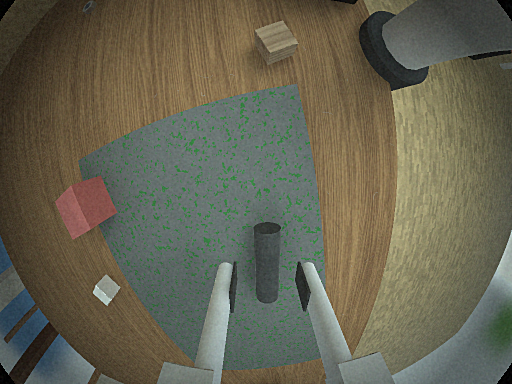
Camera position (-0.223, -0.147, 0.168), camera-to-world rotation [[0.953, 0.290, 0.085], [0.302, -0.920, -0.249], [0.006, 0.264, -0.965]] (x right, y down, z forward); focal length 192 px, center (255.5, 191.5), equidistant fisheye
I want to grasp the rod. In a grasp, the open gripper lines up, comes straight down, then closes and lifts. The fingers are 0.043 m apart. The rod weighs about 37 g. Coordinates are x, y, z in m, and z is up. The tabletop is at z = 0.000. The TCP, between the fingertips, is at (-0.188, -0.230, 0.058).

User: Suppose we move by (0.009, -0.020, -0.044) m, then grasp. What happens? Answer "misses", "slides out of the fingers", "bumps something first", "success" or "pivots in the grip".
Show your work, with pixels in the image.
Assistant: Open fingertips: (244, 259) and (288, 259)
Their height above the table: 0.013 m
Way in: clear.
The fingers overlap it by 0.011 m from their tips.
Width at the pads: 0.024 m
Once gripped, the pads press on it about 5° from head-on.
Weight: about 37 g
Center of mass: (267, 266), 0.008 m horizontally from the middle of where it's gripped
The pads can hold that.
Answer: success

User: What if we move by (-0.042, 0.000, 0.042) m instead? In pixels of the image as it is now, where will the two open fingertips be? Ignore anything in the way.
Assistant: (158, 293) and (235, 302)

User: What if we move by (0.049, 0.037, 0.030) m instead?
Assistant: (334, 272) and (391, 263)

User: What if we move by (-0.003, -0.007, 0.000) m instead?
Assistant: (230, 276) and (288, 277)

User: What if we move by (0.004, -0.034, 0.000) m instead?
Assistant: (231, 300) and (283, 301)

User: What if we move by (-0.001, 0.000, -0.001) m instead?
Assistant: (235, 270) and (294, 270)
